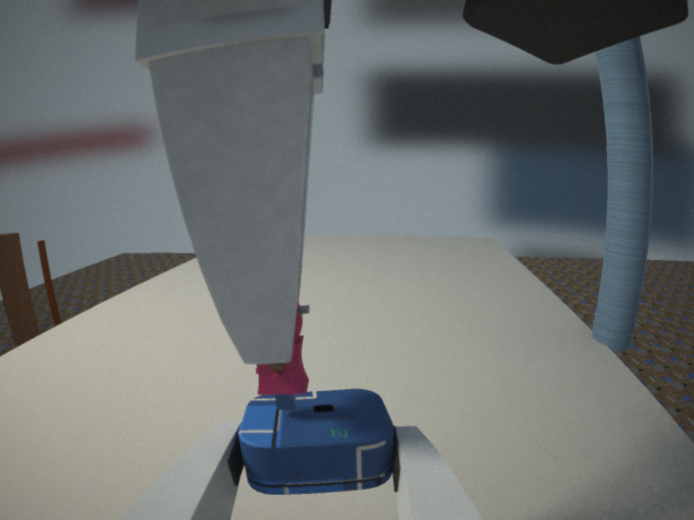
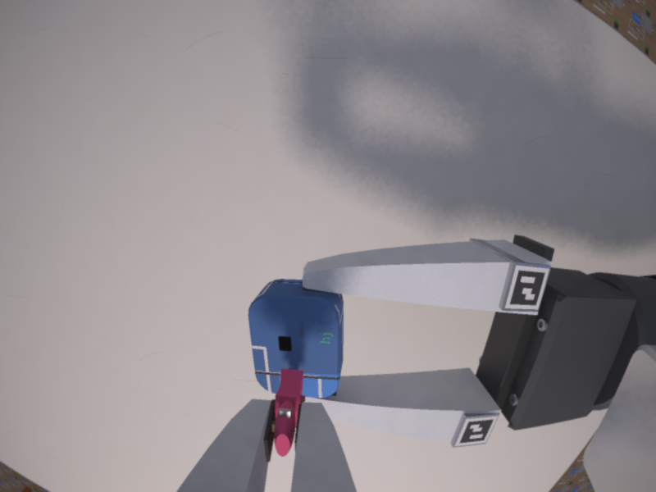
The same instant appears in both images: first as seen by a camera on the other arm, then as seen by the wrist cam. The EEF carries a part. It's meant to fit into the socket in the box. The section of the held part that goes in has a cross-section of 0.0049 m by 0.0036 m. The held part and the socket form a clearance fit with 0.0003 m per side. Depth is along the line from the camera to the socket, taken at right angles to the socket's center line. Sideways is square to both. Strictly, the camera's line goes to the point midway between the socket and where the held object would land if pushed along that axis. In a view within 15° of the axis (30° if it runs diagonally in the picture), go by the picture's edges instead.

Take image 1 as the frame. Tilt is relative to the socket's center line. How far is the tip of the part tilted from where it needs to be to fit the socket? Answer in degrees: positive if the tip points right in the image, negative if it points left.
+3°

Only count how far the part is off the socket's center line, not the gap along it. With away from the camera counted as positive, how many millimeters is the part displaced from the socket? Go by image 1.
-2.5 mm

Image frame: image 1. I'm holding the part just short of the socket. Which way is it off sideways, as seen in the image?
Left.

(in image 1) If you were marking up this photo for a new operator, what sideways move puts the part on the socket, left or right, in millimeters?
Right, 10.1 mm

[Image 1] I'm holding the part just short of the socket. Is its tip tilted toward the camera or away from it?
Away from the camera.

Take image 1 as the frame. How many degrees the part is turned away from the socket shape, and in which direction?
6° clockwise

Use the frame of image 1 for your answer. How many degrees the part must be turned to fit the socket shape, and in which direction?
6° counterclockwise

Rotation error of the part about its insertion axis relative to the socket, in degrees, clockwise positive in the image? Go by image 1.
+6
